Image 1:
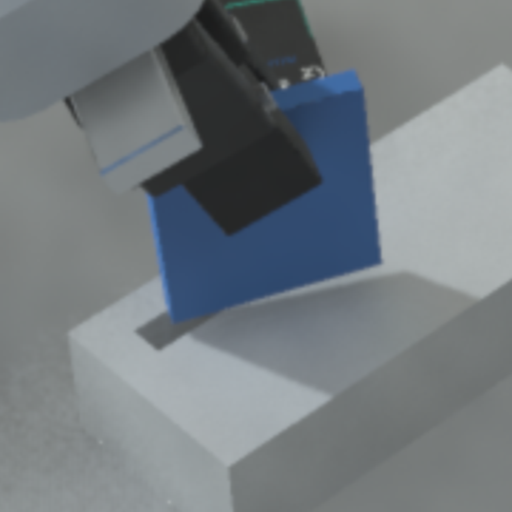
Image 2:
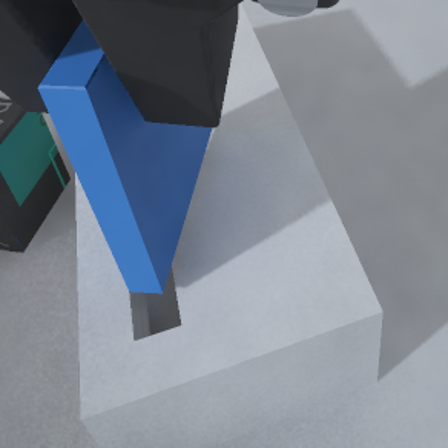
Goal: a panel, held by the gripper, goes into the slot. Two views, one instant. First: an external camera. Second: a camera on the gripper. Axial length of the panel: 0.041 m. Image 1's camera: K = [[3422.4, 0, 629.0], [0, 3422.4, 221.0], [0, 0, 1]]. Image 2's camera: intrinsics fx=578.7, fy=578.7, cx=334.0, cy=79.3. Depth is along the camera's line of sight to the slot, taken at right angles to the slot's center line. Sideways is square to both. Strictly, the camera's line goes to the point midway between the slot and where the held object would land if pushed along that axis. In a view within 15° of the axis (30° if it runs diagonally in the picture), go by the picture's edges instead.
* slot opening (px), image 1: (234, 285)
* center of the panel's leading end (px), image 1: (274, 284)
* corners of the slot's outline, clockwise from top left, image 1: (133, 331), (307, 221), (333, 241), (158, 351)
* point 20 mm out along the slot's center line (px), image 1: (226, 199)
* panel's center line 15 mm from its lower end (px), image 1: (265, 221)
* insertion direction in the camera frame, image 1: [-0.01, 0.73, 0.69]
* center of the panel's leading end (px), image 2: (178, 193)
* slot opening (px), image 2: (144, 229)
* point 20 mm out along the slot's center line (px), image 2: (114, 144)
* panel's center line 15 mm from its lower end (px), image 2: (161, 133)
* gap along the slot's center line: 2.5 mm
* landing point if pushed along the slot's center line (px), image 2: (180, 203)
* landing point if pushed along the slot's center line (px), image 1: (275, 295)

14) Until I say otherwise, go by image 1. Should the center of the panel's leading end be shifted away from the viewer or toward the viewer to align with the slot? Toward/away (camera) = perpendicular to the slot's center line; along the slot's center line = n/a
away

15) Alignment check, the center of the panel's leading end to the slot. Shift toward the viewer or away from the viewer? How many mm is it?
away, 3.3 mm

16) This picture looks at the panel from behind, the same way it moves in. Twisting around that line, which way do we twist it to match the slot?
Counterclockwise.

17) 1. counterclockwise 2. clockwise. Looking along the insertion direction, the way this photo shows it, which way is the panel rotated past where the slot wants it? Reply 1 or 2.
2

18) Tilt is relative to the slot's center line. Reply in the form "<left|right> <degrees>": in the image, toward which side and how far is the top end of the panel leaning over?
left 2

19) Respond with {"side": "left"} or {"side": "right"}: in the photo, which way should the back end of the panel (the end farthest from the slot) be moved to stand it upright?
{"side": "right"}

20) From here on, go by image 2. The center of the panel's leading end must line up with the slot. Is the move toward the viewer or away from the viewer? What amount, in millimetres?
toward, 2.8 mm

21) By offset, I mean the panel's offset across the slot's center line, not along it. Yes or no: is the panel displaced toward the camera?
No
